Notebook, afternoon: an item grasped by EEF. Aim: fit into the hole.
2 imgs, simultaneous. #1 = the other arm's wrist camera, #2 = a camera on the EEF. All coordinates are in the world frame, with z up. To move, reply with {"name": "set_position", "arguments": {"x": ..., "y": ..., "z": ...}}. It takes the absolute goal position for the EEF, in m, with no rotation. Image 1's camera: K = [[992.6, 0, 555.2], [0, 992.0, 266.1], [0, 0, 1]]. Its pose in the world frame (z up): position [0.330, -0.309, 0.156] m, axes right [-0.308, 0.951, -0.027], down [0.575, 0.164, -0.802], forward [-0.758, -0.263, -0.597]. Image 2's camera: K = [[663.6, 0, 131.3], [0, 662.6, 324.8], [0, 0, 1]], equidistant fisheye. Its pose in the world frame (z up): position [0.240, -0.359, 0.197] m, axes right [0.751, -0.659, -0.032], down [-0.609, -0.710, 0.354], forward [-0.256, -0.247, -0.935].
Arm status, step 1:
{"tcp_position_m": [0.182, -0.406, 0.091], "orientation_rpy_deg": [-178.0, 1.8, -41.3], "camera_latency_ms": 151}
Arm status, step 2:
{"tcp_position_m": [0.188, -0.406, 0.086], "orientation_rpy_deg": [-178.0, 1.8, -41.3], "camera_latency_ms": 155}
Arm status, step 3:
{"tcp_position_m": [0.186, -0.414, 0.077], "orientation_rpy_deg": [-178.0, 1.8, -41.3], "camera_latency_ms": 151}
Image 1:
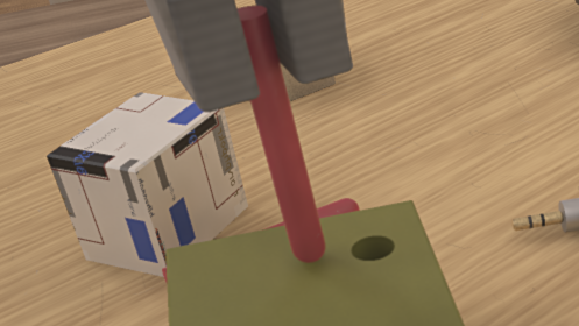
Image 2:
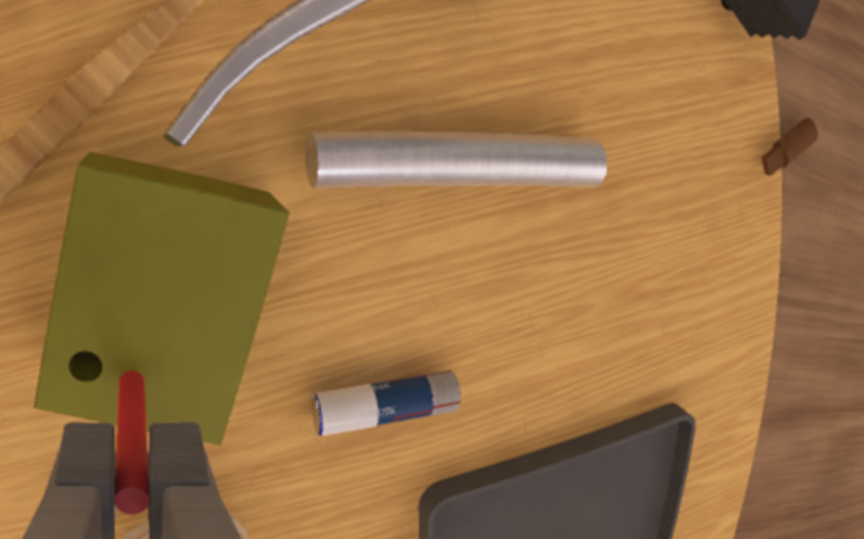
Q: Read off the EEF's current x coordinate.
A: 0.186 m
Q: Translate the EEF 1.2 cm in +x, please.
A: {"name": "set_position", "arguments": {"x": 0.198, "y": -0.414, "z": 0.077}}
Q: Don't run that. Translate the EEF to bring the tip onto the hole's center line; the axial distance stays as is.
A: {"name": "set_position", "arguments": {"x": 0.178, "y": -0.403, "z": 0.077}}
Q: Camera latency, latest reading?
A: 151 ms
